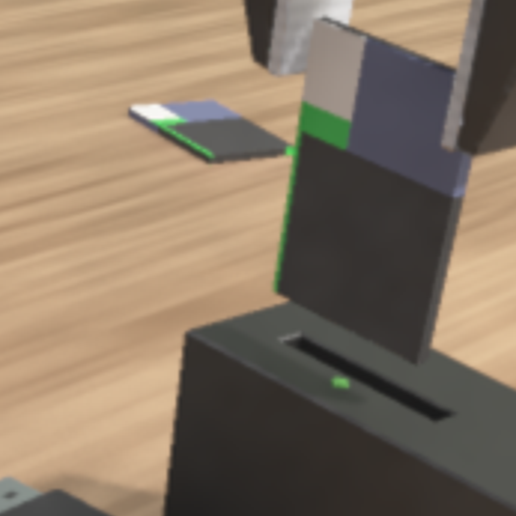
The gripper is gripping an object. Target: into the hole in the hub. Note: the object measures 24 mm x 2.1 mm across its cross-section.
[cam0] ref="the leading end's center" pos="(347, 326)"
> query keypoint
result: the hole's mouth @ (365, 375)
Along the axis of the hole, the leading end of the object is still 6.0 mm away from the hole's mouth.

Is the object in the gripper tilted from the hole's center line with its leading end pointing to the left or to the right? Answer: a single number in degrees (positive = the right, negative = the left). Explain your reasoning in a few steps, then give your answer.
Leading end at (347, 326)
30 mm back along its center line: (396, 67)
If it were straight, that would be at (396, 67)
The difference has a component of 0.0 px to the right
At about 8.97 px/mm, that's 0.0 / 8.97 = 0.0 mm
Its top leans asin(0.0 / 30) = 0° that way
So: 0
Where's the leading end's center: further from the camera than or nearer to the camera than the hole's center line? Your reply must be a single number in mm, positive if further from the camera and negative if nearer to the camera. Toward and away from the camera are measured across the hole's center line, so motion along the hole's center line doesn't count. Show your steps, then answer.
Leading end at (347, 326), hole at (365, 375)
Gap along the axis ≈ 6.0 mm
Pushed straight in, it lands at (339, 373)
Its miss has a component of 2.5 px nearer to the camera
Scale that way ≈ 3.3 px/mm
Offset = 2.5 / 3.3 = 0.8 mm
So: -0.8
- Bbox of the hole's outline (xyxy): [280, 333, 455, 420]
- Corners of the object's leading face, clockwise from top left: (271, 292), (283, 289), (427, 362), (416, 366)
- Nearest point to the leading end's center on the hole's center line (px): (375, 329)
